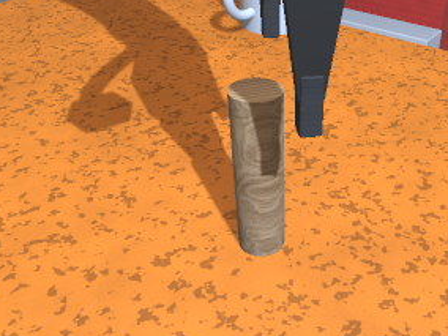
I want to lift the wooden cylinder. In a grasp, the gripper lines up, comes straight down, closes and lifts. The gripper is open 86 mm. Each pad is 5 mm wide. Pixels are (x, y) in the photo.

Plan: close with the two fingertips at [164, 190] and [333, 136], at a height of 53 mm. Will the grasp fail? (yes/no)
no
